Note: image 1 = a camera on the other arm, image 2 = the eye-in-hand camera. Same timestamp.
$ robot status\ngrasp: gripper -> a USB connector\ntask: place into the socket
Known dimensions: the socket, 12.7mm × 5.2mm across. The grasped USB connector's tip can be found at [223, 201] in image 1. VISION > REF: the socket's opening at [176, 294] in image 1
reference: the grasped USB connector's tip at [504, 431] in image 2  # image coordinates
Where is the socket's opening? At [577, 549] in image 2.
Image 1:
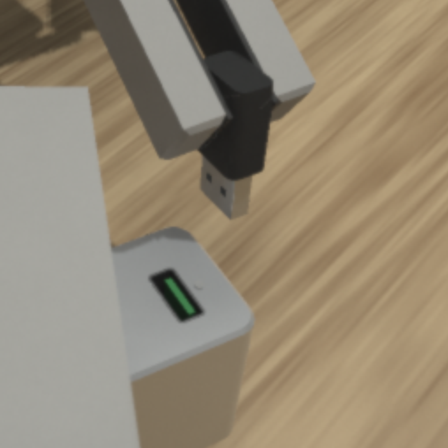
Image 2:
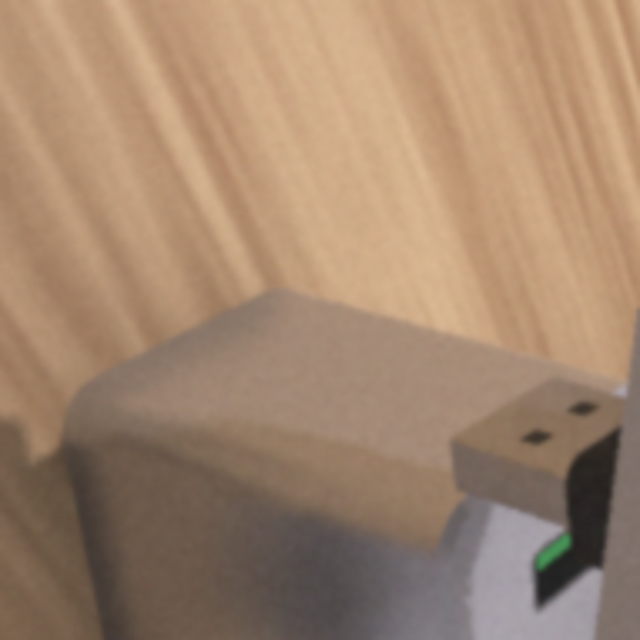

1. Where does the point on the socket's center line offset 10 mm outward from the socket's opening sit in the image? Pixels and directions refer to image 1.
[178, 262]
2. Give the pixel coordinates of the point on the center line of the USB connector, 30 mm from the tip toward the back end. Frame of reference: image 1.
[235, 83]
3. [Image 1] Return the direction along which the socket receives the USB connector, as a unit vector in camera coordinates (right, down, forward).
[0.05, 0.70, 0.71]
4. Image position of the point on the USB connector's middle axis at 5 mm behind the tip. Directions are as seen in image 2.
[555, 447]
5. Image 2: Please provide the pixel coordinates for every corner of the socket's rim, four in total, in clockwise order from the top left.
[533, 557], [616, 492], [618, 542], [537, 609]
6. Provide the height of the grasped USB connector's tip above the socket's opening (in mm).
4.4 mm
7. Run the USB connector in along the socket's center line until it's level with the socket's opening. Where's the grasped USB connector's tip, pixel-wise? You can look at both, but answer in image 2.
[457, 417]
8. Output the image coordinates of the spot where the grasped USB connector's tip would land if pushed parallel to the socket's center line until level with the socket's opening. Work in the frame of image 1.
[221, 215]
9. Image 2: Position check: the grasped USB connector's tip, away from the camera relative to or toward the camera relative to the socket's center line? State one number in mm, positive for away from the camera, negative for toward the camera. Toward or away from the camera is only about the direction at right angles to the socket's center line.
-23.6
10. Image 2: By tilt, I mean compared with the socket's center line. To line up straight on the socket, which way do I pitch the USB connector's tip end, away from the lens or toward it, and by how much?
Toward the lens, 5°
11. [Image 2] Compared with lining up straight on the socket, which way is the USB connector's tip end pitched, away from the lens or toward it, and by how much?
Away from the lens, 5°
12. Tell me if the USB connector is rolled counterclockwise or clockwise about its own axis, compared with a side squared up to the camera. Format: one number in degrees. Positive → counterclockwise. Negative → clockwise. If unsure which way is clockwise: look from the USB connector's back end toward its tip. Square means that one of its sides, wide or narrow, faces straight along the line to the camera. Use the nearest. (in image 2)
36
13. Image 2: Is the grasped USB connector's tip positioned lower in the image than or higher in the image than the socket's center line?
higher
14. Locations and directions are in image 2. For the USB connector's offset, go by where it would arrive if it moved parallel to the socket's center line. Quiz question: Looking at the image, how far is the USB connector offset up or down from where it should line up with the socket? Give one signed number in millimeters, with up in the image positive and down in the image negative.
+7.4 mm
